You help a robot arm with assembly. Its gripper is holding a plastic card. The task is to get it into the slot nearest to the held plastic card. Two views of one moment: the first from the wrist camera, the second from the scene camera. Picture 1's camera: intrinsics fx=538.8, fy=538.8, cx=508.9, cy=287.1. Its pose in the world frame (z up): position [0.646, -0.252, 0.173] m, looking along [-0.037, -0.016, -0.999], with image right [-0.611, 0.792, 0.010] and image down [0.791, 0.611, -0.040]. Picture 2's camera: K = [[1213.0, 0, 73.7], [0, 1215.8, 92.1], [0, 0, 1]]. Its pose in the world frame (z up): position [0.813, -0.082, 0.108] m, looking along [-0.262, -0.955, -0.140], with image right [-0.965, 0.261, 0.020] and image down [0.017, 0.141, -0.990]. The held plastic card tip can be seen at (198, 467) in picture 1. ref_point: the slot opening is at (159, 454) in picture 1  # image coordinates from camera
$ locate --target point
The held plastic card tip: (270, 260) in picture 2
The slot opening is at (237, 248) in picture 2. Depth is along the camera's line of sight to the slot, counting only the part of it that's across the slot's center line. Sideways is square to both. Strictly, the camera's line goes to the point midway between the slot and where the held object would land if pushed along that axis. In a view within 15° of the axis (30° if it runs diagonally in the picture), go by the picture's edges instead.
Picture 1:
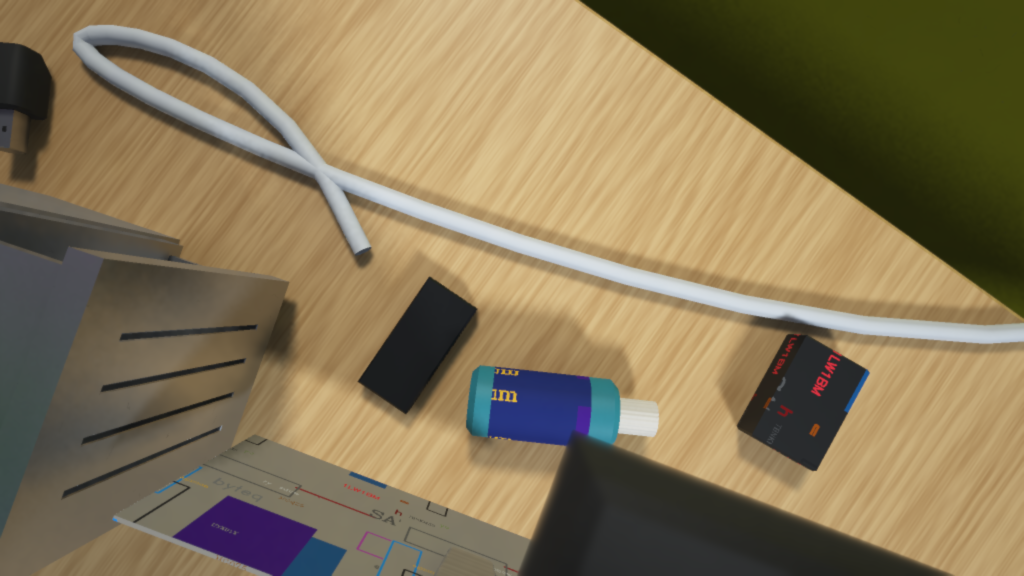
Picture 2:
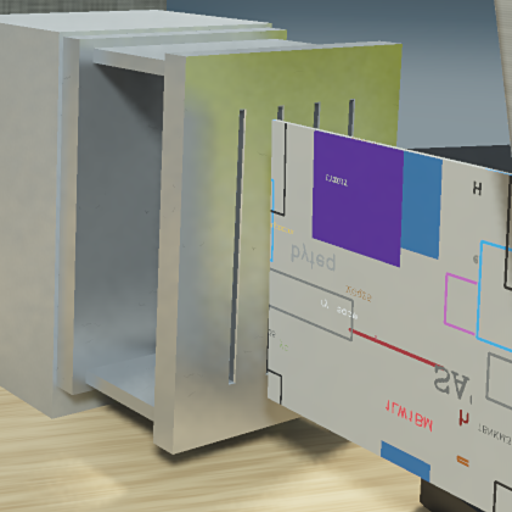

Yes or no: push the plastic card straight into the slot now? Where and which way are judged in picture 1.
No. Twist the plastic card 2° clockwise, as seen from its tail end. Then guide it straight in.
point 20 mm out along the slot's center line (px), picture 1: (241, 482)
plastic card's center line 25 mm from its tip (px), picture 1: (299, 506)
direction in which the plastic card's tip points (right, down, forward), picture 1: [-0.93, -0.36, 0.00]
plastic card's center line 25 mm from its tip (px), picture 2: (368, 297)
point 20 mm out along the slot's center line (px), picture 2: (311, 274)
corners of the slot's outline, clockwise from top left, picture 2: (240, 115), (245, 115), (234, 377), (229, 378)
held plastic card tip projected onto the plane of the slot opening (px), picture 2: (237, 249)
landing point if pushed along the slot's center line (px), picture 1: (159, 454)
